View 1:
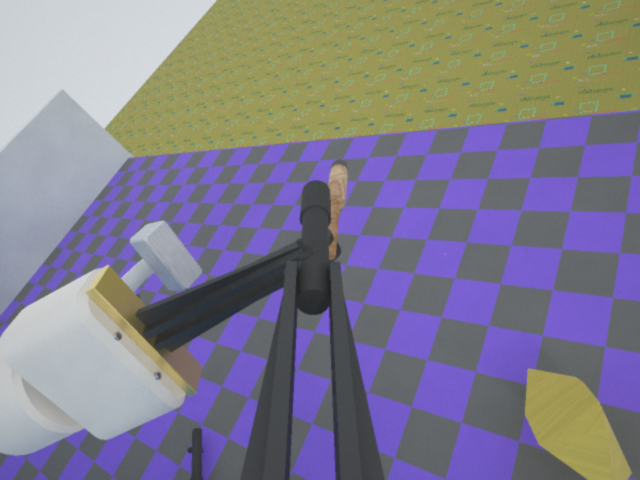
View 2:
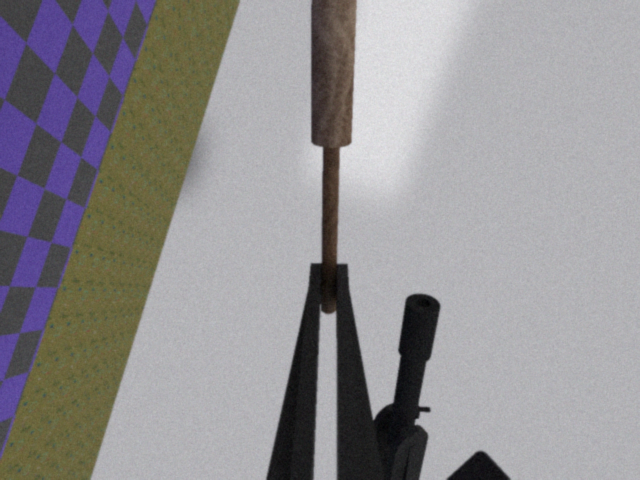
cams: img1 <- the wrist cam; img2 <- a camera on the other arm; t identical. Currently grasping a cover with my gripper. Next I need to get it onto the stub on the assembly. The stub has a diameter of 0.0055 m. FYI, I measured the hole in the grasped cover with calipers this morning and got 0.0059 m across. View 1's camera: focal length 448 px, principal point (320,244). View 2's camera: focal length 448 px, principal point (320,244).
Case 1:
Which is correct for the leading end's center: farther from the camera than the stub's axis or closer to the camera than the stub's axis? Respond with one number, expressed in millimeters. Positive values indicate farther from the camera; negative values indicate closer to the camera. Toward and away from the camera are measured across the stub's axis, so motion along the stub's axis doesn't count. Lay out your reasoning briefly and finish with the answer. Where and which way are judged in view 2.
View 2: leading end at (423,302), stub at (328,311)
View 1: leading end at (316,193), stub at (330,256)
Let g be the gap along the axis, d the offset away from view 2's camera, and s the offset to the right in view 2
s ≈ 34.6 mm
In view 2 it looks -4.2 mm out along the axis: 0.85 g - 0.53 d + 0.07 s = -4.2
In view 1 it looks -9.6 mm across the axis (right is positive): 0.77 d - 0.63 s = -9.6
Solving: g = 2.1 mm, d = 15.8 mm
=> 15.8
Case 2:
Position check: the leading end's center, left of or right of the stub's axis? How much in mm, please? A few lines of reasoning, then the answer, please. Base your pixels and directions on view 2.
Leading end at (423,302), stub at (328,311)
Gap along the axis ≈ 2.2 mm
Pushed straight on, it lands at (423,297)
Its miss has a component of 94.1 px right
Scale that way ≈ 2.72 px/mm
Offset = 94.1 / 2.72 = 34.6 mm
=> right, 34.6 mm
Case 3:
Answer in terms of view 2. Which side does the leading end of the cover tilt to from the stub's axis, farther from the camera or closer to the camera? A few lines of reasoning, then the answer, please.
Leading end at (423,302)
50 mm back along its center line: (406,397)
If it were straight, that would be at (411,403)
The difference has a component of 4.9 px farther from the camera
At about 1.64 px/mm, that's 4.9 / 1.64 = 3.0 mm
Its tail end leans asin(3.0 / 50) = 3° that way, so its leading end points closer to the camera
=> closer
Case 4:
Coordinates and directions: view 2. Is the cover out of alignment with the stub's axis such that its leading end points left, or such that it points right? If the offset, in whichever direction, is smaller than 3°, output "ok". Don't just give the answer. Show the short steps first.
Leading end at (423,302)
50 mm back along its center line: (406,397)
If it were straight, that would be at (411,403)
The difference has a component of 4.5 px left
At about 2.37 px/mm, that's 4.5 / 2.37 = 1.9 mm
Its tail end leans asin(1.9 / 50) = 2° that way, so its leading end points right
=> ok
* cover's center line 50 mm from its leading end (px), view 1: (314,252)
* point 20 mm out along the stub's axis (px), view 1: (327,280)
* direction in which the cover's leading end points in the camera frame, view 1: [0.01, -0.54, 0.84]
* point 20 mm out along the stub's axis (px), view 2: (327,357)
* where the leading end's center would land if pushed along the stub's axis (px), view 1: (316,190)
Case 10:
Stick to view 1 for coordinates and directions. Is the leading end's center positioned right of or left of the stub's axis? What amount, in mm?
left, 11.1 mm
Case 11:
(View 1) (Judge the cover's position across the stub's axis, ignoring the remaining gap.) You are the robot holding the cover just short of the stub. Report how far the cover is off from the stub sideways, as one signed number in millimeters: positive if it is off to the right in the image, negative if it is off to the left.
-11.1 mm
